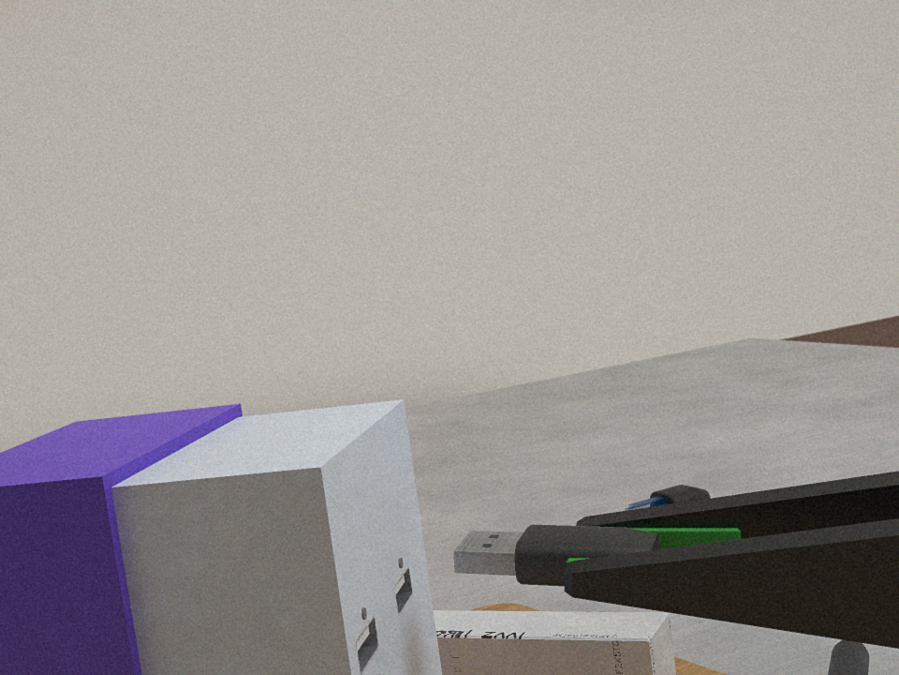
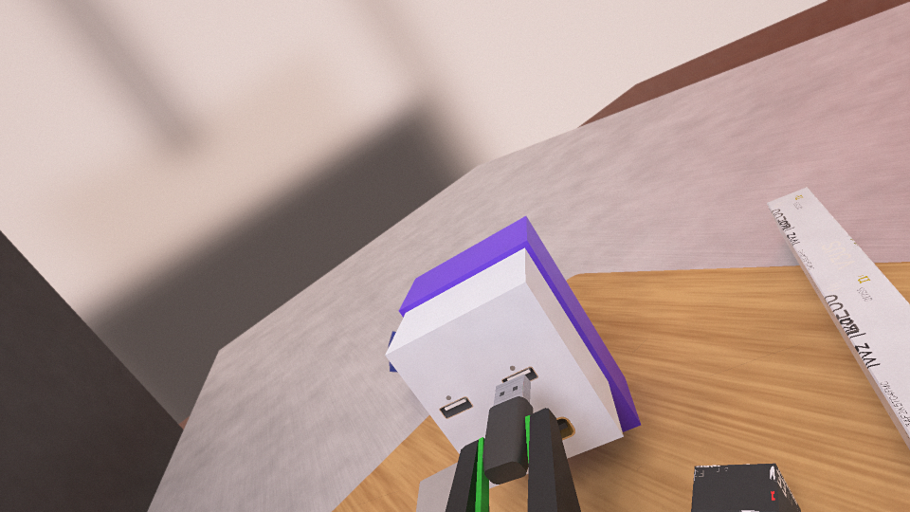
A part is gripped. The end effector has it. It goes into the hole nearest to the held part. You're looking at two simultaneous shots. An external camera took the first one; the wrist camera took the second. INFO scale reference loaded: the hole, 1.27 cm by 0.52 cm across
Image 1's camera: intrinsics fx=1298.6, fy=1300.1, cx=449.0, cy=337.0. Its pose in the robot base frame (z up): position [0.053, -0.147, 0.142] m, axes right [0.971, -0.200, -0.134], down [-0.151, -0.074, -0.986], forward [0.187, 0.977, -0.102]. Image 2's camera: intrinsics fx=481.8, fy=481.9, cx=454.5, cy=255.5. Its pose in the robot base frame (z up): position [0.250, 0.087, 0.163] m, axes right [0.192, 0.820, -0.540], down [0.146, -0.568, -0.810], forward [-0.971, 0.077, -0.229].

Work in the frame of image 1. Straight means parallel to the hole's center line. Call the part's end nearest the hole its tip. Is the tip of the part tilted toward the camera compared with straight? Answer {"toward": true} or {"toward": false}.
{"toward": false}
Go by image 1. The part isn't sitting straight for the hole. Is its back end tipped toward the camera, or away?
Toward
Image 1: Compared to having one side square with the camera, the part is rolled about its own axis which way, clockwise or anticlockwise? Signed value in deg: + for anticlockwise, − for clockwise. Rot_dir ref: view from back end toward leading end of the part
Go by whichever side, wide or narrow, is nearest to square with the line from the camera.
20
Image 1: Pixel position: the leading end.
(462, 551)
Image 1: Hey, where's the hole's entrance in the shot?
(403, 590)
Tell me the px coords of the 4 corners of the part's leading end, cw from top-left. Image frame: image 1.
(470, 530), (471, 552), (454, 573), (452, 550)
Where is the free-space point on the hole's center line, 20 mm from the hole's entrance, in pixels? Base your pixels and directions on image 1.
(505, 582)
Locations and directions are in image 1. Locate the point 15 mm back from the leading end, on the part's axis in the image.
(539, 554)
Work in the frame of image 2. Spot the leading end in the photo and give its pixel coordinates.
(513, 383)
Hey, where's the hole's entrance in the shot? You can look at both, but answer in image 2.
(519, 378)
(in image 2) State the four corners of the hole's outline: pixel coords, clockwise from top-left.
(501, 380), (531, 366), (538, 377), (508, 390)
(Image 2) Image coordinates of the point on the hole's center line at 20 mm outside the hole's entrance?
(519, 412)
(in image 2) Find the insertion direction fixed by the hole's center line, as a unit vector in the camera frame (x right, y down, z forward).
[0.13, -0.35, 0.93]
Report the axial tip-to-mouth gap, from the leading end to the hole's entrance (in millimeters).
12.2 mm
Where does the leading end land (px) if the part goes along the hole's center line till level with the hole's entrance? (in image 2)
(513, 364)
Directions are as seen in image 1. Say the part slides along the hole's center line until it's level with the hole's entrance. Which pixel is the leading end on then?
(400, 556)
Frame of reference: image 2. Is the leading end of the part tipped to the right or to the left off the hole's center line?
Right
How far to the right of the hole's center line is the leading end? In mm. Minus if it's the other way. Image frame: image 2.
-2.3
